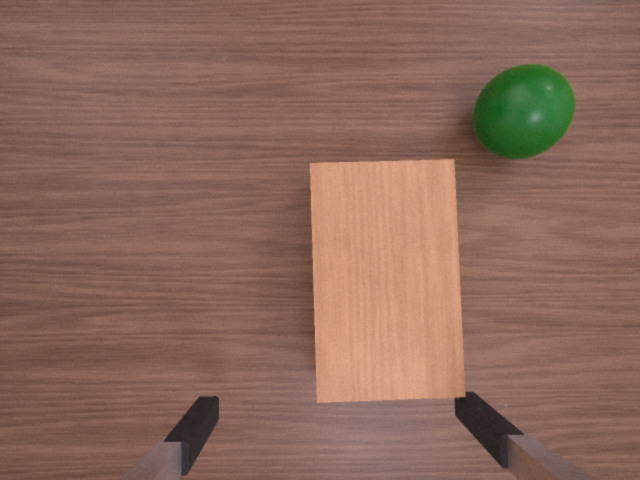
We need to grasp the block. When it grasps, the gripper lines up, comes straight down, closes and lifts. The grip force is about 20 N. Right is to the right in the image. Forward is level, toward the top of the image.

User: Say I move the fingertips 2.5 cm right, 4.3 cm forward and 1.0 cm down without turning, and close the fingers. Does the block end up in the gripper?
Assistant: Yes

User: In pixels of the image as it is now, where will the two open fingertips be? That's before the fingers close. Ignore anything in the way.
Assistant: [282, 300] and [499, 297]
